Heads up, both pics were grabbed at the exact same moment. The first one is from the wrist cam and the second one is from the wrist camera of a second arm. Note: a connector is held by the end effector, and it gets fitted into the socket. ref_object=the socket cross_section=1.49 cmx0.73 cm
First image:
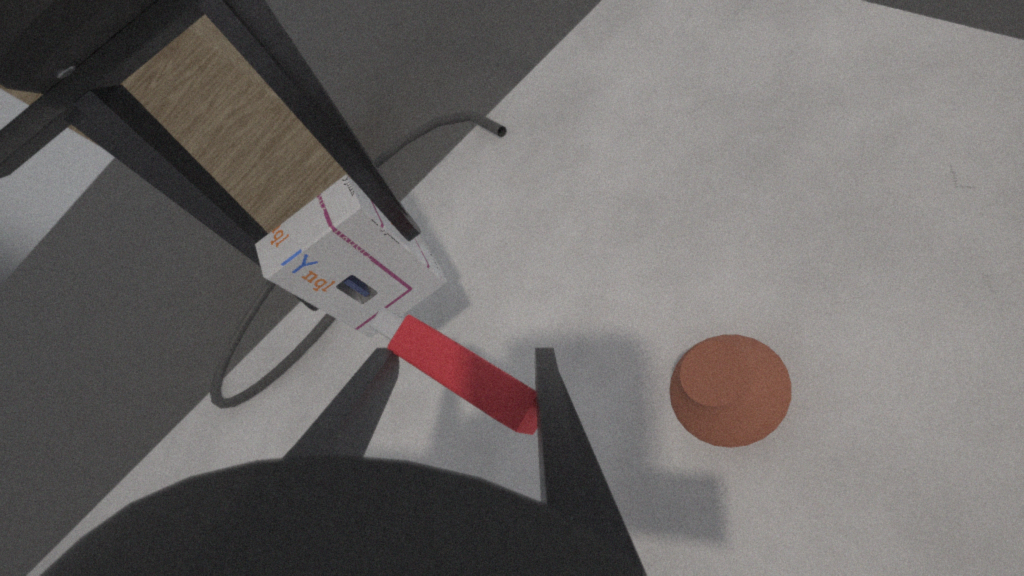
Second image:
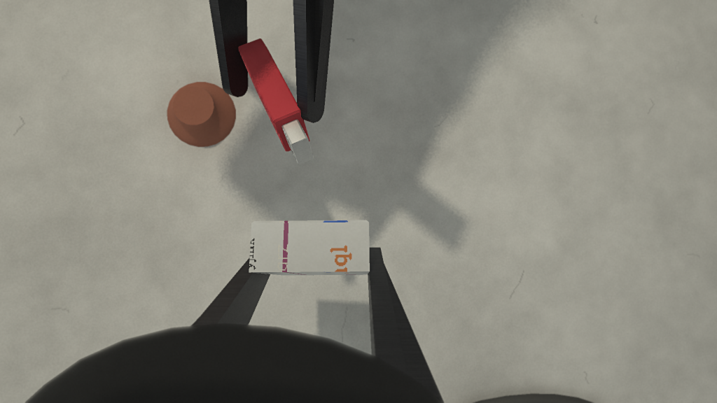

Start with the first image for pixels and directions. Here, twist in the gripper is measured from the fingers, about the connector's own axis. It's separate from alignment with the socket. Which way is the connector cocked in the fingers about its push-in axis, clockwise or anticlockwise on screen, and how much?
anticlockwise, 24°
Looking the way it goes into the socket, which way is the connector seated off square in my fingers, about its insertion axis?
Counterclockwise
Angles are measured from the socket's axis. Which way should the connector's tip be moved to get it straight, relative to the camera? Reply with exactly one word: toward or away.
away
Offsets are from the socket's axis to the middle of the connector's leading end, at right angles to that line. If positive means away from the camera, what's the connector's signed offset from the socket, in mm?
-14 mm
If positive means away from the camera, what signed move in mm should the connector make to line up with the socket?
+14 mm
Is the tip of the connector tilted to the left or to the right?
The tip is tilted to the left.
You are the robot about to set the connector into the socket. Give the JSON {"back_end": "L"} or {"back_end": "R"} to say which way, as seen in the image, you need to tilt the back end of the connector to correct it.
{"back_end": "L"}
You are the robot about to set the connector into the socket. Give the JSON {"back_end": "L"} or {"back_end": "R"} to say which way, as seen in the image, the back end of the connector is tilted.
{"back_end": "R"}
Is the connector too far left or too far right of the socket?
right
